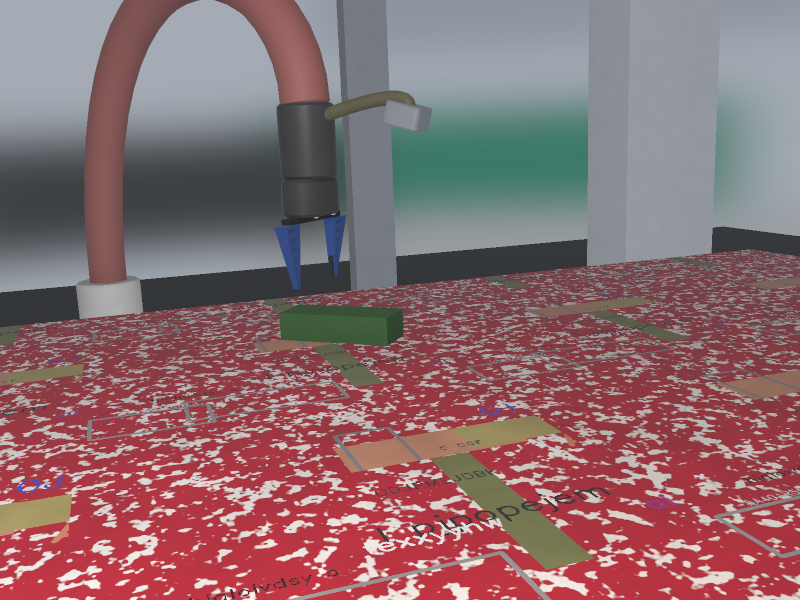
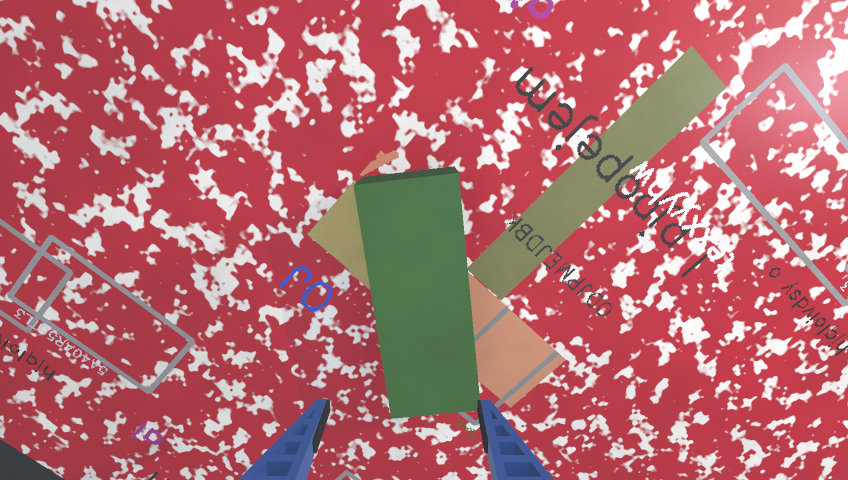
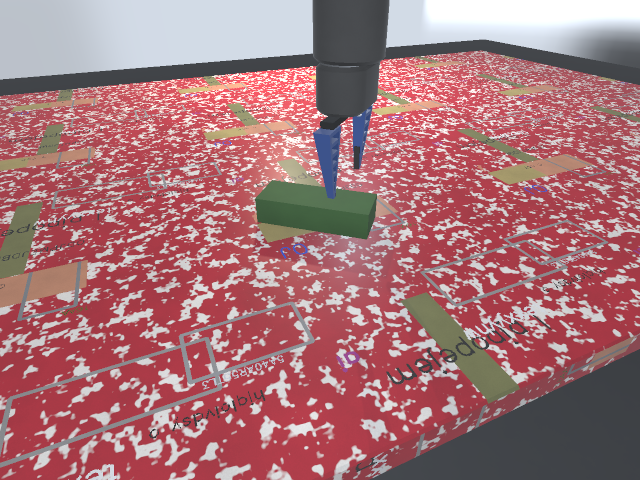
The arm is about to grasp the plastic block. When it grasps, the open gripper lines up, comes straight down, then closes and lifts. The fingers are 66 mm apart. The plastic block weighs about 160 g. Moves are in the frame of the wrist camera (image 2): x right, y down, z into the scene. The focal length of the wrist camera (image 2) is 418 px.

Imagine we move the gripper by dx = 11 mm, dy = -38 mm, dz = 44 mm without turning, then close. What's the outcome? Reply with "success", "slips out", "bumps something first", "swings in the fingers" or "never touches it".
success

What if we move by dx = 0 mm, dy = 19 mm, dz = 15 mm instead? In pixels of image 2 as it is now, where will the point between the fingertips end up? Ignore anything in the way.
(405, 431)

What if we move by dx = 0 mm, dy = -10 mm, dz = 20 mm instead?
(405, 369)

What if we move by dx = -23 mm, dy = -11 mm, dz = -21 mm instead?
(342, 399)

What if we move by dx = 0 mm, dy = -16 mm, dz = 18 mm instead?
(405, 357)
